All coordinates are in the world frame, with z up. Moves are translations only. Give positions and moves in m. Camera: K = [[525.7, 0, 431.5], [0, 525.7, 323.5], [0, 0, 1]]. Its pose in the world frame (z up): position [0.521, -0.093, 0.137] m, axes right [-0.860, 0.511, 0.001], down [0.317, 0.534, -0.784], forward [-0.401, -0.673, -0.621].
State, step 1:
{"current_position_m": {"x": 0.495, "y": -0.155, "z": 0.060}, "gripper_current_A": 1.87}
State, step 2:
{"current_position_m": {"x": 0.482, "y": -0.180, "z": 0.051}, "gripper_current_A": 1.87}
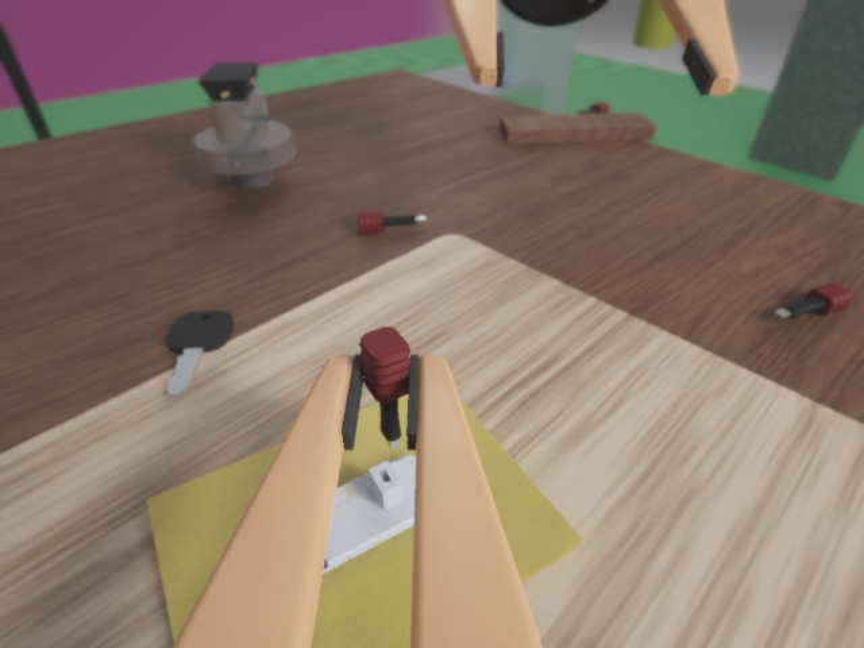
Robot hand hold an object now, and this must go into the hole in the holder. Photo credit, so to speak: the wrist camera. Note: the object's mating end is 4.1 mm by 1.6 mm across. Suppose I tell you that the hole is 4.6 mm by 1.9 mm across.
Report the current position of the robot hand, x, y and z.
{"x": 0.482, "y": -0.180, "z": 0.051}
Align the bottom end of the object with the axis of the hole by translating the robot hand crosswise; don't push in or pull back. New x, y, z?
{"x": 0.486, "y": -0.177, "z": 0.051}
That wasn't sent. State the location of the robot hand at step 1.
{"x": 0.495, "y": -0.155, "z": 0.060}
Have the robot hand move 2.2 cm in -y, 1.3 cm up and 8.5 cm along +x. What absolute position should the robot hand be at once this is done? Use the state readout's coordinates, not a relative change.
{"x": 0.567, "y": -0.202, "z": 0.064}
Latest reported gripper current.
1.87 A
